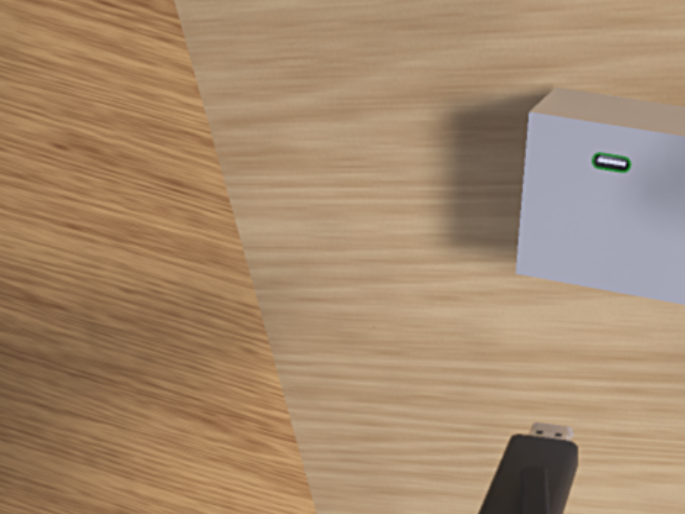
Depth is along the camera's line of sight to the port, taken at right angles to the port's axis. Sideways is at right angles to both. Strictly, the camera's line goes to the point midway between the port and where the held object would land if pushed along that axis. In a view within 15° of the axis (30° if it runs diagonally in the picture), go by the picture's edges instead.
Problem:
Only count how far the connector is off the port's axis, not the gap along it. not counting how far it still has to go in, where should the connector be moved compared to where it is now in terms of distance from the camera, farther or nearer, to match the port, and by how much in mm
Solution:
nearer, 27.2 mm
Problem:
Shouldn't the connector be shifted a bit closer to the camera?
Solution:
Yes
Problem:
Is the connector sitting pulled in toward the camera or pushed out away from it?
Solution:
Pushed out away from the camera, 27.2 mm.
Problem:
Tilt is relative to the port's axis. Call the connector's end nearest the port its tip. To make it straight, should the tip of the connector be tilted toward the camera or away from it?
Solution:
The tip should be tilted 5° away from the camera.
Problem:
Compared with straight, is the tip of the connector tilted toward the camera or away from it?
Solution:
The tip is tilted 5° toward the camera.
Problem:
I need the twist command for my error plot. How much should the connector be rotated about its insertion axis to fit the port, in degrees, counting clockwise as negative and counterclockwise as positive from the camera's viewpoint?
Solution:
-5°
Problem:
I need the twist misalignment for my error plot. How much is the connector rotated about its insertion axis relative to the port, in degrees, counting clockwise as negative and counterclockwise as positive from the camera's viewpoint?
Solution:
5°
